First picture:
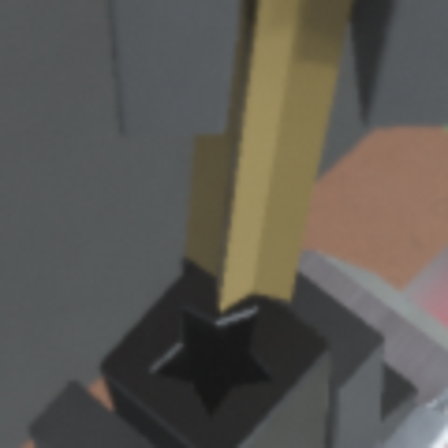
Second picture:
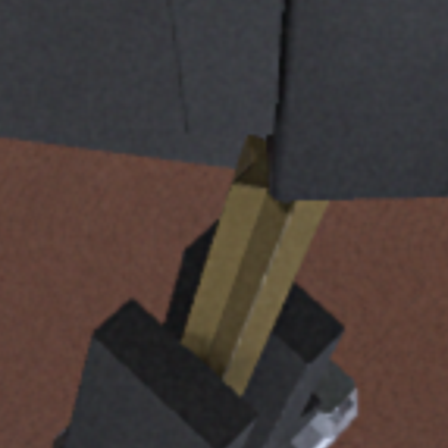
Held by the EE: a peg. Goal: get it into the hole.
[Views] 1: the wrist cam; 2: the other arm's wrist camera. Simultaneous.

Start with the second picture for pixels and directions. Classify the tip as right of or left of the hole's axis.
Left

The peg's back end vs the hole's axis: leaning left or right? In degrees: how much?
Left, 8°

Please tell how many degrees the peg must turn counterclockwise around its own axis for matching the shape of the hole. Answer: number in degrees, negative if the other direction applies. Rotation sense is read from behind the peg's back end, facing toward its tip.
+20
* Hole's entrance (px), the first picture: [214, 356]
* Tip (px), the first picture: [244, 264]
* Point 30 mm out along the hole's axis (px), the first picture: [198, 240]
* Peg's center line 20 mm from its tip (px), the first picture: [261, 151]
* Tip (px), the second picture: [282, 170]
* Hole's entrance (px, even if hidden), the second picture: [355, 125]
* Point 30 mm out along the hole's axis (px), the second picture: [332, 269]
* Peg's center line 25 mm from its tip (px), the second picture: [241, 279]
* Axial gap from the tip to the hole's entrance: 10.0 mm
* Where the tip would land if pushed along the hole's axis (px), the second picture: [287, 116]
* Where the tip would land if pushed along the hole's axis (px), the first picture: [247, 301]

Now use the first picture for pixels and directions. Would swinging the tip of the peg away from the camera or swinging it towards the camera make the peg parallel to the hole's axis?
Away
